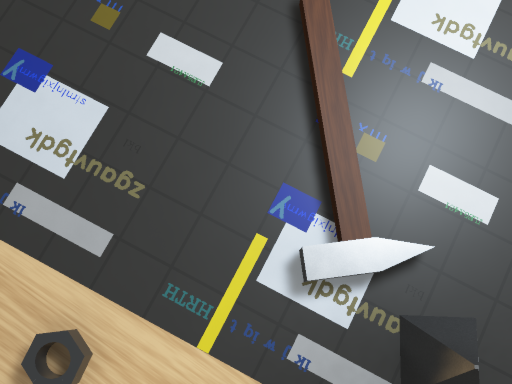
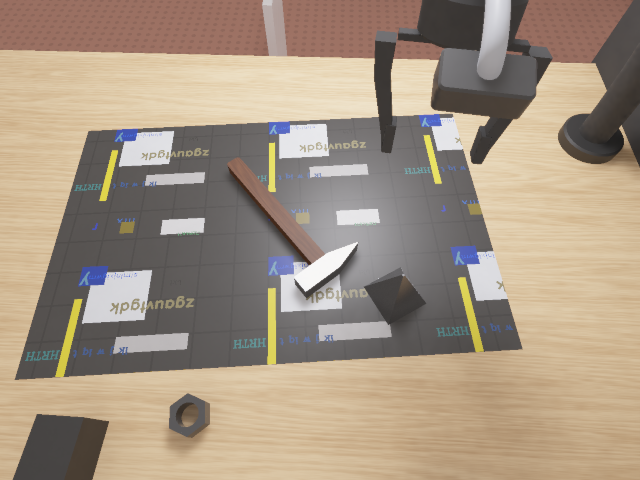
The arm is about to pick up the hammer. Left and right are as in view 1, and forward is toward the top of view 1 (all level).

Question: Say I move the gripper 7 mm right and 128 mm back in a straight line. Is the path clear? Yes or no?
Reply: Yes
